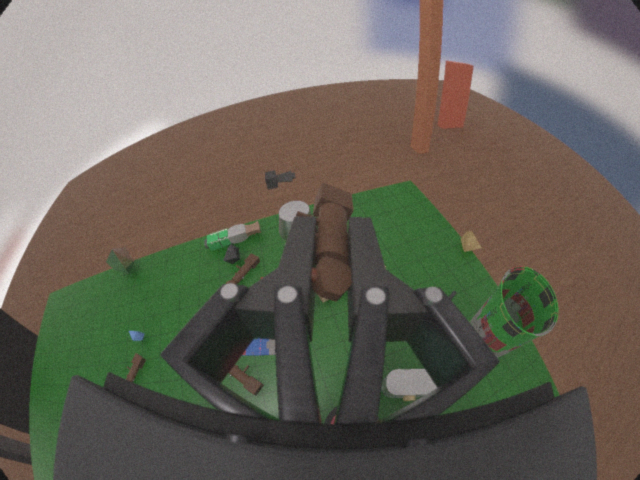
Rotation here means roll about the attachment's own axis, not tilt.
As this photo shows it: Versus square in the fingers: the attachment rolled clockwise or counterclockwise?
Clockwise
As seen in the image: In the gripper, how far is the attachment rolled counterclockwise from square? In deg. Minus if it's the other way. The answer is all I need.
-23.0
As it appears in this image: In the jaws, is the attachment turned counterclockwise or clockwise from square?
Clockwise
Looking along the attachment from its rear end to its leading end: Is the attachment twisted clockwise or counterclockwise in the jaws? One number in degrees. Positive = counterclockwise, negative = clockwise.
-23.0
